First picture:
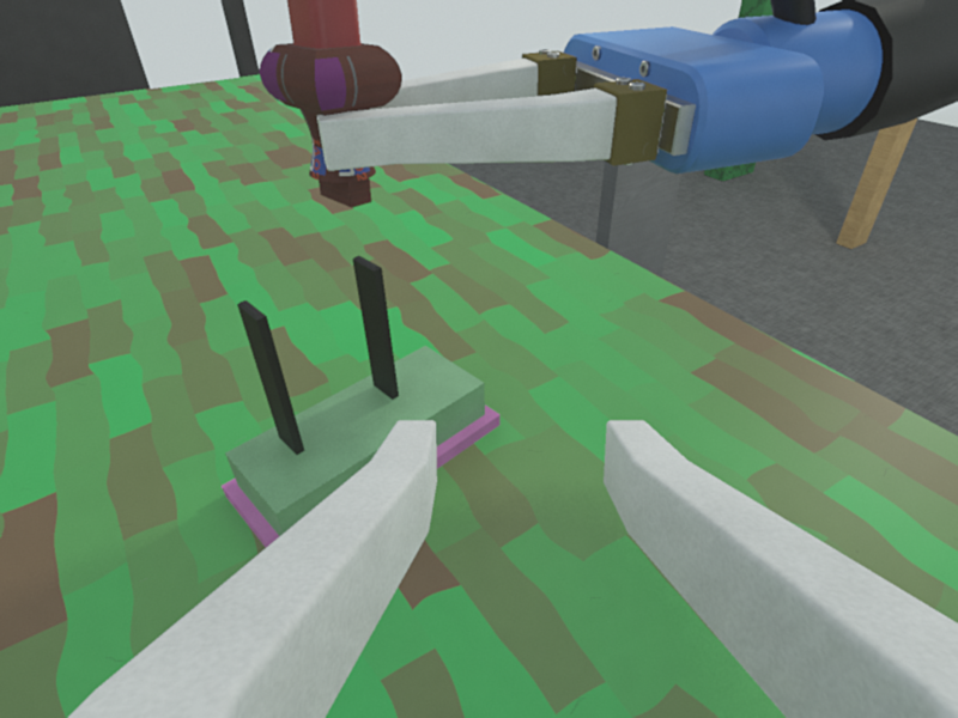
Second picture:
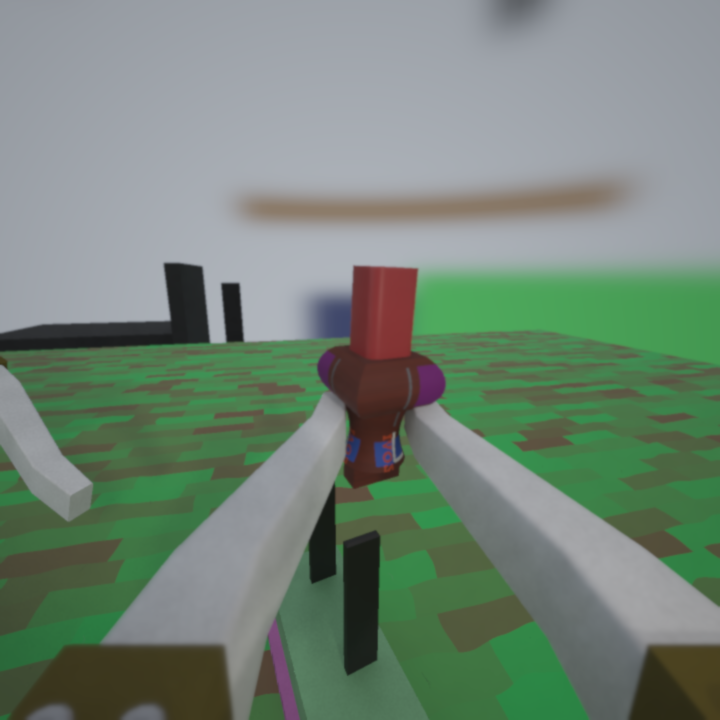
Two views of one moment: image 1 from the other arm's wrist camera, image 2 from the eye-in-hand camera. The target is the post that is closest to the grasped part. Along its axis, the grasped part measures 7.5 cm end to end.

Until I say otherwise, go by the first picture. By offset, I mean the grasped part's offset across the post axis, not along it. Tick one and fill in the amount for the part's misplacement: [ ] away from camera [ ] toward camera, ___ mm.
Away from camera, 3.0 mm
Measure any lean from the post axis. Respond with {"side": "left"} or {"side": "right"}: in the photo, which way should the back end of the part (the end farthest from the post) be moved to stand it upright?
{"side": "left"}
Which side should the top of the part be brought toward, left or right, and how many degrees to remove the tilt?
Left, 2°
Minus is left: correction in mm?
3.9 mm
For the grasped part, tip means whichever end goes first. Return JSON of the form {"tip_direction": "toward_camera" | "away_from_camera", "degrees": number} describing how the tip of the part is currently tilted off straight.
{"tip_direction": "toward_camera", "degrees": 3}
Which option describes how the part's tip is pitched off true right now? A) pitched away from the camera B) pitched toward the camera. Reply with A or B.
B
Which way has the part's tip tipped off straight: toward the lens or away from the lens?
Toward the lens, by 3°.
